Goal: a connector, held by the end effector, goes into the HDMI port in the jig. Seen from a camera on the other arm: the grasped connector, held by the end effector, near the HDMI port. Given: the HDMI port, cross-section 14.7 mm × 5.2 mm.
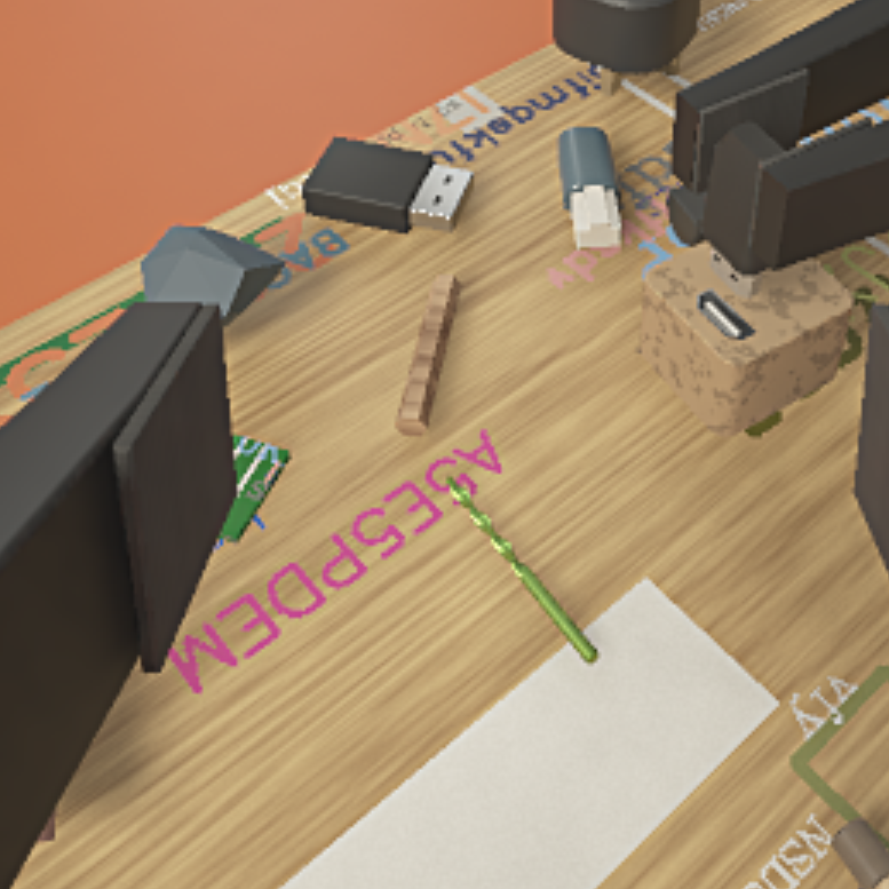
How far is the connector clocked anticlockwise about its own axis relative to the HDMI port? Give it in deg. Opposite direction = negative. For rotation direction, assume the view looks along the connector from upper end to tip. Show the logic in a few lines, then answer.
Across its tip, its midline runs from (722, 281) to (738, 274)
Matched to the HDMI port, that would run from (722, 281) to (738, 273)
So it's rolled about 2° clockwise
Answer: -2
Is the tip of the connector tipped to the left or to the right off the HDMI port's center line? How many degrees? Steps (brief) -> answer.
Tip at (730, 277)
30 mm back along its center line: (750, 175)
If it were straight, that would be at (745, 173)
The difference has a component of 5.0 px to the right
At about 5.01 px/mm, that's 5.0 / 5.01 = 1.0 mm
Its upper end leans asin(1.0 / 30) = 2° that way, so its tip points to the left
Answer: 2° left
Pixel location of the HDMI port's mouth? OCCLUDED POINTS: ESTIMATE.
(722, 315)
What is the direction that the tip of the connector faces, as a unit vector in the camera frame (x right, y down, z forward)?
[-0.03, 0.73, 0.68]
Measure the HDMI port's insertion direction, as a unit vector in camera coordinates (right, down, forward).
[0.00, 0.74, 0.67]
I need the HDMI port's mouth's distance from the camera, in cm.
27.9 cm
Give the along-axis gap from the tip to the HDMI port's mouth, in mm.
11.7
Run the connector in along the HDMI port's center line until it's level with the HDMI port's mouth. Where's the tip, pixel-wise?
(725, 314)
